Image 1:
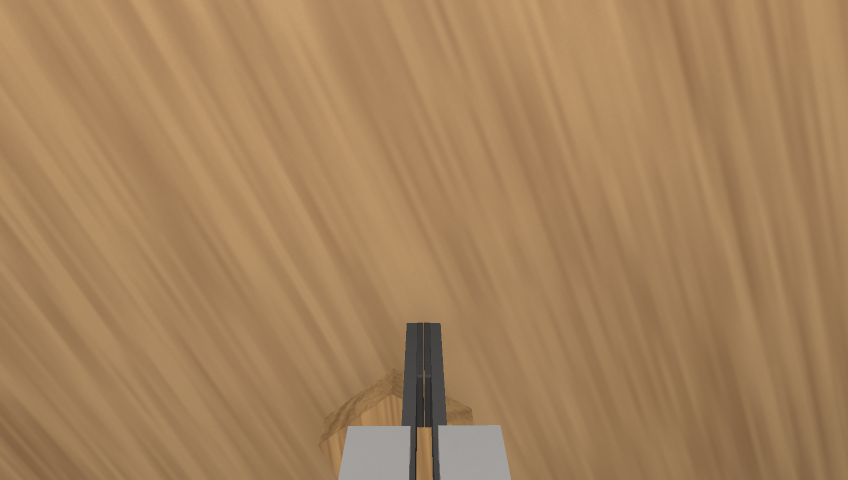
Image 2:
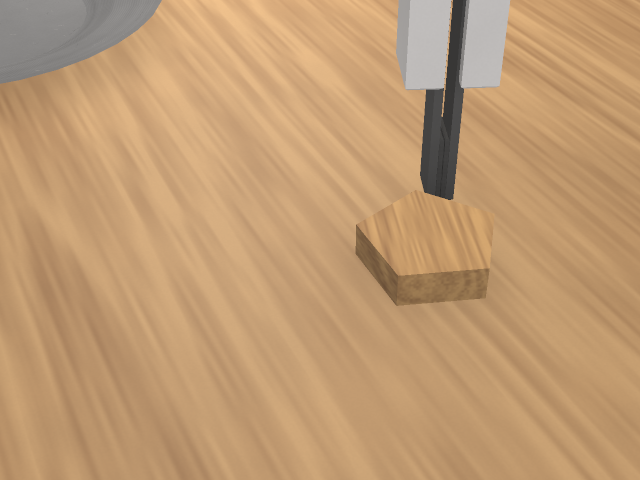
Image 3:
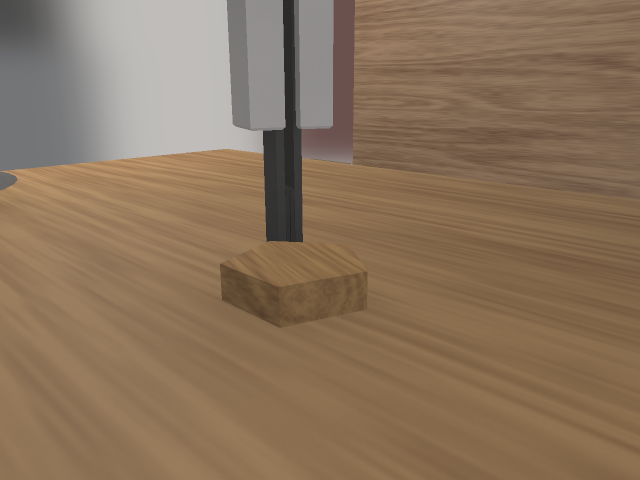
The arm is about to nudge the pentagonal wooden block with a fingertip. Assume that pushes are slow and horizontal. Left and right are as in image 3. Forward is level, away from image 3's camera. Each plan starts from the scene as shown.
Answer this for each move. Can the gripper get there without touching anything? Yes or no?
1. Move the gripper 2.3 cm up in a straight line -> Yes
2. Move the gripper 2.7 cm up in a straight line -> Yes
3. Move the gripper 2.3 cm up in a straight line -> Yes
